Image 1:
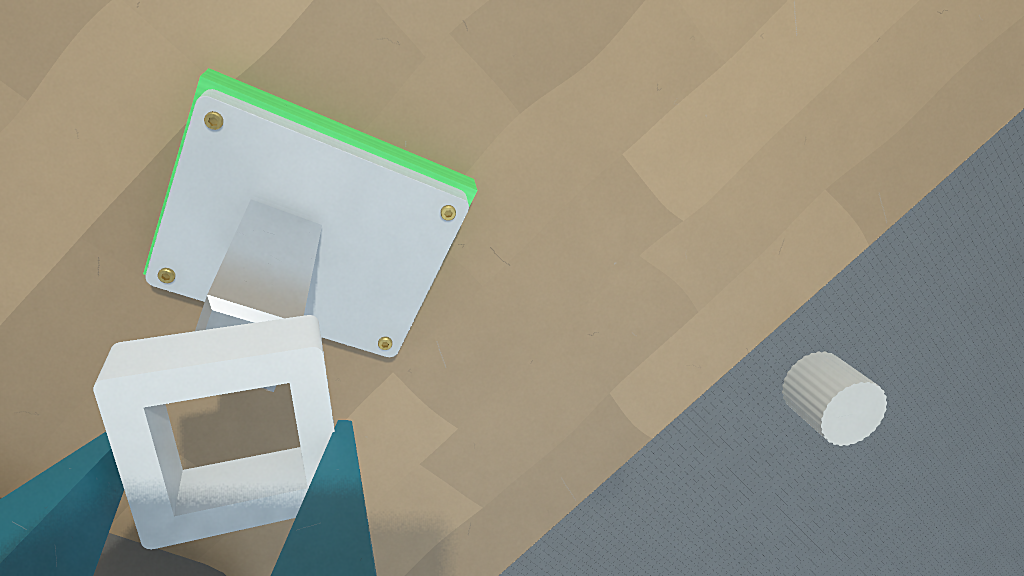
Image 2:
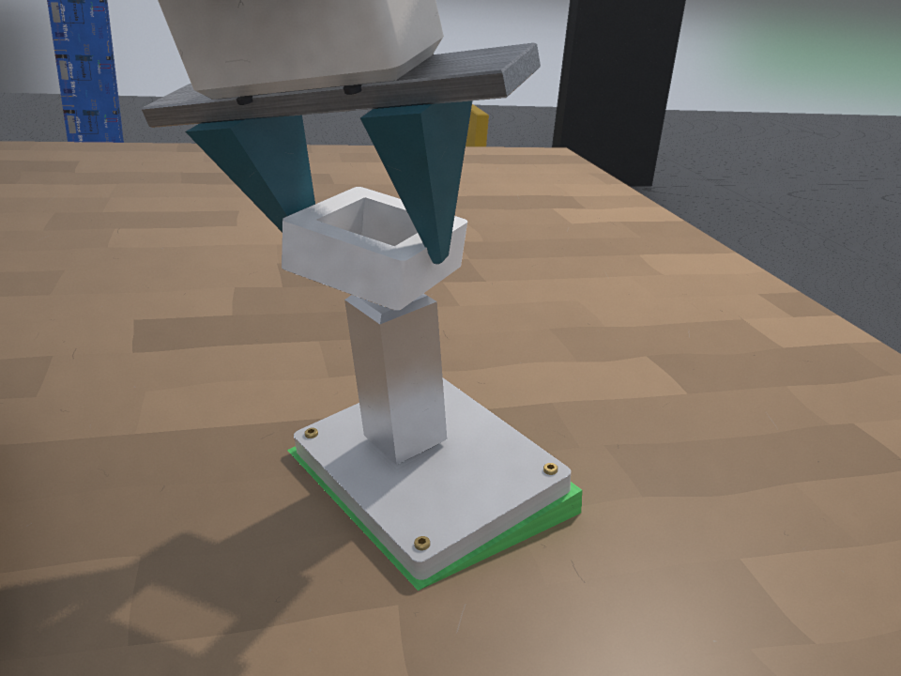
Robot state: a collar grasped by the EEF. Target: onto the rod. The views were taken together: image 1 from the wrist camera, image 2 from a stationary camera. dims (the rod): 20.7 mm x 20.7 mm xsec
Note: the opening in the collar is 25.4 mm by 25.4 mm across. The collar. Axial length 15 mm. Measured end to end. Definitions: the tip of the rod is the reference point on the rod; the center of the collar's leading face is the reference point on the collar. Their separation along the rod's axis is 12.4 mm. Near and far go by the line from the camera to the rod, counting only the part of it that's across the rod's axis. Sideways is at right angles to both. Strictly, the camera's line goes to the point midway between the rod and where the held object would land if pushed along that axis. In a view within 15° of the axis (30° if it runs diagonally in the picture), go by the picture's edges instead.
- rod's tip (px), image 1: (240, 351)
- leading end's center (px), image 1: (234, 409)
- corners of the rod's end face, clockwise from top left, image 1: (212, 309), (289, 333), (266, 388), (191, 368)
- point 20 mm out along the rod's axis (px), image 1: (221, 409)
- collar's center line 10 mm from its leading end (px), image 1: (232, 436)
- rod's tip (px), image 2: (389, 294)
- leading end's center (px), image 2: (374, 267)
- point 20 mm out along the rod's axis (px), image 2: (383, 234)
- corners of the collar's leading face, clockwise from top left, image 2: (278, 268), (354, 229), (462, 265), (398, 312)
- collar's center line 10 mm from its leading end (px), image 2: (377, 235)
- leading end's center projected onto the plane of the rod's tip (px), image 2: (378, 304)
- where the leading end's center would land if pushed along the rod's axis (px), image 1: (245, 373)
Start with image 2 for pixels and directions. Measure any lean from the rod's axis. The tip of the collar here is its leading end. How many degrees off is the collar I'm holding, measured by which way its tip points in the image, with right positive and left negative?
-11°
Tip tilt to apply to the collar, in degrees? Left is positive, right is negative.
-11°
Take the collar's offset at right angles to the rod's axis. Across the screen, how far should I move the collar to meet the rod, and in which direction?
3.6 mm to the right
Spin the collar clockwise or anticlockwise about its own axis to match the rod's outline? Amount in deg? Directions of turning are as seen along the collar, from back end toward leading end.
clockwise, 26 degrees
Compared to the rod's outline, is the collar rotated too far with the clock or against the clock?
against
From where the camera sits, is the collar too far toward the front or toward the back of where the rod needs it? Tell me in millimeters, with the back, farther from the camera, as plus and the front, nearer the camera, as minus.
-5.3 mm
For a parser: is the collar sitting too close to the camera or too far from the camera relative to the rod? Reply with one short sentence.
It is too close to the camera.
